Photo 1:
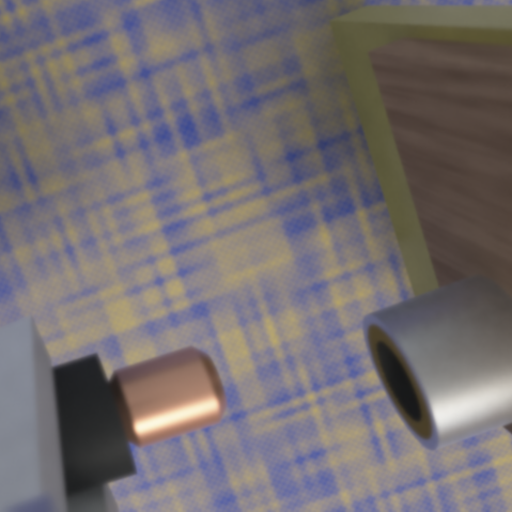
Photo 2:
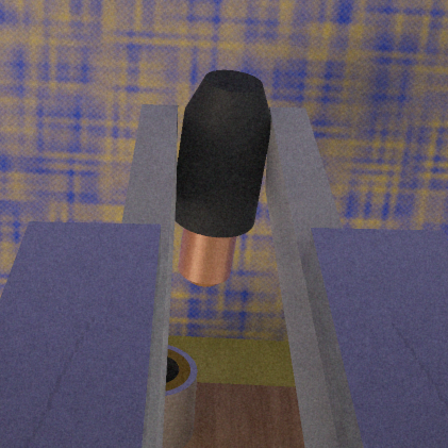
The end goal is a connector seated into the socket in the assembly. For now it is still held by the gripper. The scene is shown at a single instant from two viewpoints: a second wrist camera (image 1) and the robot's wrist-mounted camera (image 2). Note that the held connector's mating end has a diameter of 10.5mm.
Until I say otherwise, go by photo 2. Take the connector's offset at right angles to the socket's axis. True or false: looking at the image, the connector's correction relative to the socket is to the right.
False
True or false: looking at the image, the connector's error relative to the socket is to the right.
True
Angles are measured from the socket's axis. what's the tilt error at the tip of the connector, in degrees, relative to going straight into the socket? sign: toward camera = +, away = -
-3°
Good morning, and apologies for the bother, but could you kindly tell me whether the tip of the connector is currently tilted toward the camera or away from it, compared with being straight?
Away
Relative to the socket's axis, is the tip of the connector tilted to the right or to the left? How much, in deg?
4 degrees left
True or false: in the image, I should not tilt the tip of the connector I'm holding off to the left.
True
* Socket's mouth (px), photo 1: x=398, y=380
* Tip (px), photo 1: x=215, y=380
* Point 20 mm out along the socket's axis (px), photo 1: x=256, y=432
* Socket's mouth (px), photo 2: x=152, y=368
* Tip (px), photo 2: x=203, y=276
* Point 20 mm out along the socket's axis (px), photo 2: x=155, y=285
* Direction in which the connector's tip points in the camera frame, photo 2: [-0.13, 0.90, 0.43]
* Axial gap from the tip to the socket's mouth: 22.7 mm
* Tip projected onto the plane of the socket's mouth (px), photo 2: x=196, y=371
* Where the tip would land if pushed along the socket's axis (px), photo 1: x=379, y=320
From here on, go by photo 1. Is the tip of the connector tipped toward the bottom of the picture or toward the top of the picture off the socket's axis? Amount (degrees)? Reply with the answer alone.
2 degrees down
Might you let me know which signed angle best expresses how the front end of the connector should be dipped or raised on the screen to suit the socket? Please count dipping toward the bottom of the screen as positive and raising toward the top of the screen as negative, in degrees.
-2°
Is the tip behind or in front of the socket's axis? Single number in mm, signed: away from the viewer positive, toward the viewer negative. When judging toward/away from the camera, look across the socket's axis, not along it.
-4.8
